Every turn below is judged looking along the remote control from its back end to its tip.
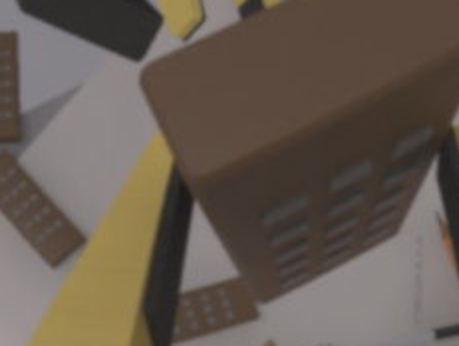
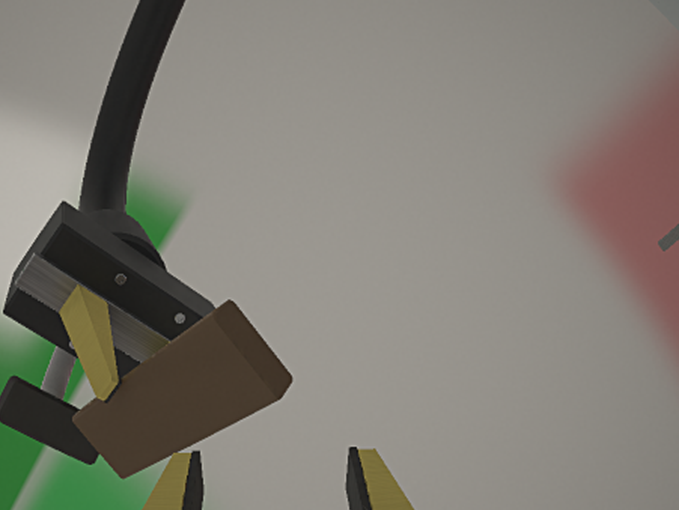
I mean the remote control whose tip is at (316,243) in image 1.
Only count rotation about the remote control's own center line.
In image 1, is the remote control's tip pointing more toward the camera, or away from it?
Away

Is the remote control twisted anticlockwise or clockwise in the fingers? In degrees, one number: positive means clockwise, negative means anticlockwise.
-27

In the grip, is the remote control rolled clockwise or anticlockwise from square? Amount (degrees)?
27 deg anticlockwise
